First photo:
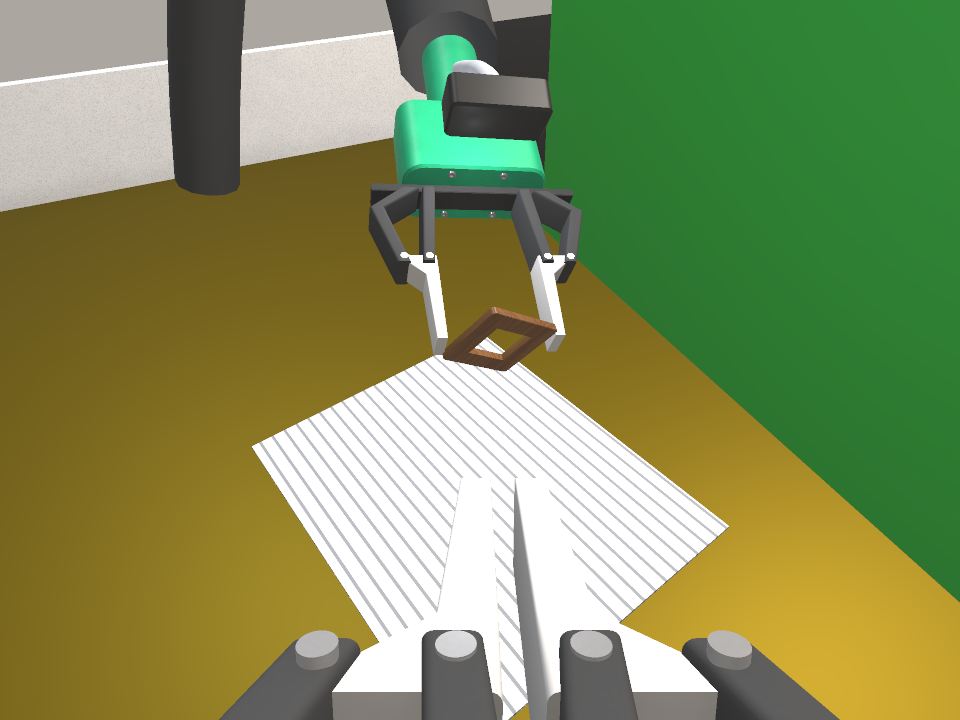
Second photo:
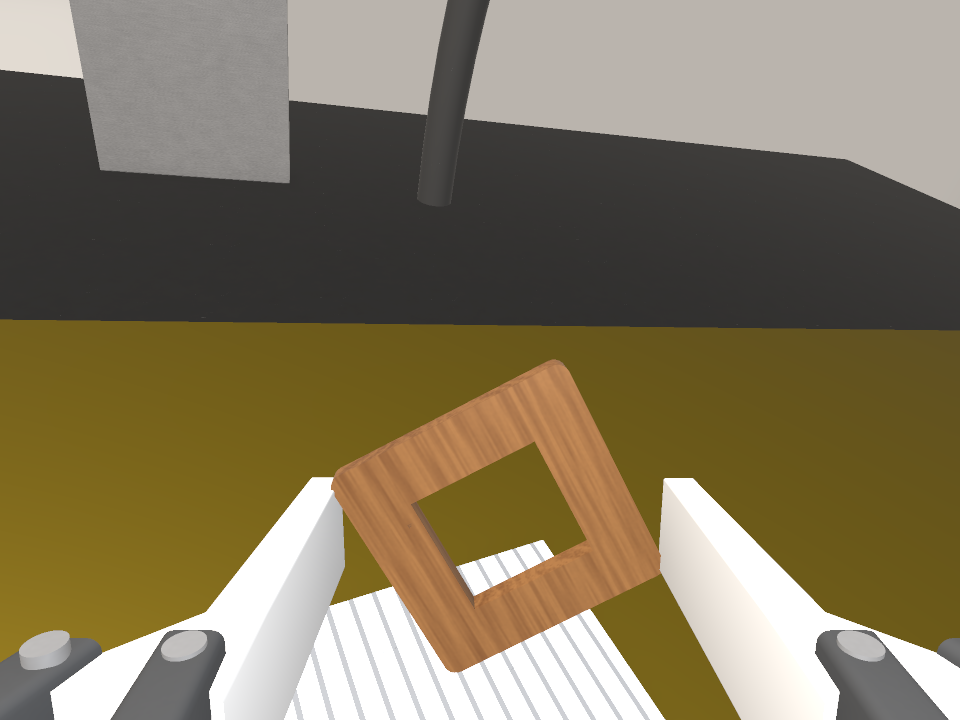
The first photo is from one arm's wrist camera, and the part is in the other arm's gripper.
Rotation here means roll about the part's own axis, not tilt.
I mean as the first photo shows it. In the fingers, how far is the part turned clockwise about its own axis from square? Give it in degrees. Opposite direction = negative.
28
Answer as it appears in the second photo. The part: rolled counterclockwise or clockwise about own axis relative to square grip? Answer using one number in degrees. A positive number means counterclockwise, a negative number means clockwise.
28
